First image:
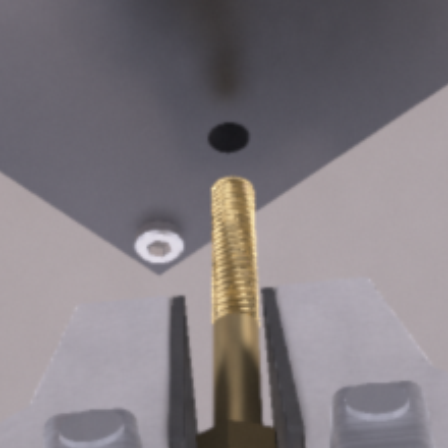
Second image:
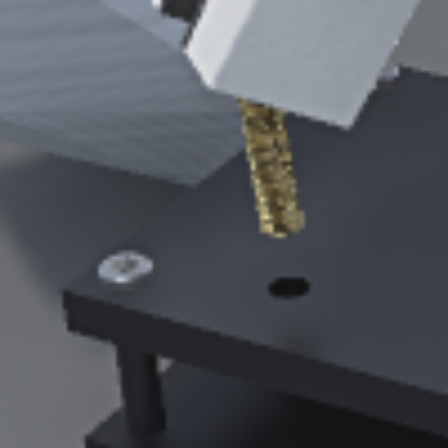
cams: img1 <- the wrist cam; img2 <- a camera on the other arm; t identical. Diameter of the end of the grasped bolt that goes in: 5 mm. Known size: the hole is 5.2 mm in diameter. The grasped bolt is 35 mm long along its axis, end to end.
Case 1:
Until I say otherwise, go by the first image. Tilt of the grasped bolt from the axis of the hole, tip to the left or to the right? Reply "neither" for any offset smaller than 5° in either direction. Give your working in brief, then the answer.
Tip at (232, 189)
30 mm back along its center line: (238, 430)
If it were straight, that would be at (248, 420)
The difference has a component of 11.4 px to the left
At about 10.55 px/mm, that's 11.4 / 10.55 = 1.1 mm
Its back end leans asin(1.1 / 30) = 2° that way, so its tip points to the right
Answer: neither

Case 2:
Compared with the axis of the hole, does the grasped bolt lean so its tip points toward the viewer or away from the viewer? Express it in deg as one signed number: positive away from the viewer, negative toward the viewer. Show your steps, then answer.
Tip at (232, 189)
30 mm back along its center line: (238, 430)
If it were straight, that would be at (248, 420)
The difference has a component of 10.7 px away from the viewer
At about 6.04 px/mm, that's 10.7 / 6.04 = 1.8 mm
Its back end leans asin(1.8 / 30) = 3° that way, so its tip points toward the viewer
Answer: -3

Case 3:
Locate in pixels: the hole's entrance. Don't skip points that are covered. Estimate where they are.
(228, 137)

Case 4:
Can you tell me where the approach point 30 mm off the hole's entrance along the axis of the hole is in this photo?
(242, 342)

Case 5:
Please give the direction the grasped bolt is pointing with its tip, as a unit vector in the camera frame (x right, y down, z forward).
[0.00, -0.65, 0.76]

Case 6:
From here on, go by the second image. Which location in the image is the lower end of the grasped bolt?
(282, 226)

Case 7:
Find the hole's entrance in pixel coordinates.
(289, 287)

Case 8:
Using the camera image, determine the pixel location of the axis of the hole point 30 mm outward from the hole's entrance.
(267, 67)

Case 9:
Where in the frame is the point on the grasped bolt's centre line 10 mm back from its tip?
(269, 153)

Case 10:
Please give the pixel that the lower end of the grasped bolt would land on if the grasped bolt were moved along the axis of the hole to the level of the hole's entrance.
(288, 288)

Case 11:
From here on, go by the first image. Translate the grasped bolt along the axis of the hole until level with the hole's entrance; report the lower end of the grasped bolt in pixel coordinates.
(229, 138)

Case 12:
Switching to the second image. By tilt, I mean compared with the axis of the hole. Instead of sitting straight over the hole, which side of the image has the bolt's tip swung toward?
Right
